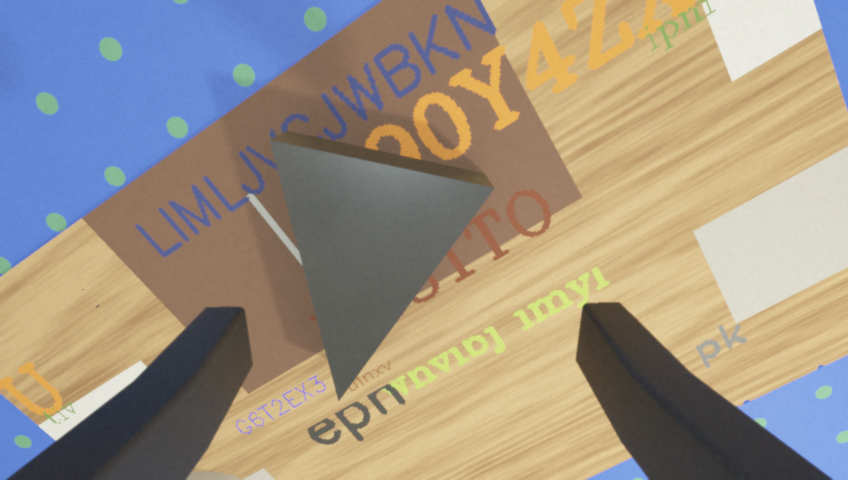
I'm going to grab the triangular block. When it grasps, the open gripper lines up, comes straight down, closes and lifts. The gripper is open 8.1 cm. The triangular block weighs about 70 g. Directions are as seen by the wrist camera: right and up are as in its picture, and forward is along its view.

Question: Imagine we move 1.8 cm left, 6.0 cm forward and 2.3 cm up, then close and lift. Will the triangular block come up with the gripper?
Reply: Yes

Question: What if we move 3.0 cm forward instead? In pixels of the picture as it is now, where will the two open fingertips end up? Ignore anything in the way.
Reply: (285, 318) and (547, 314)
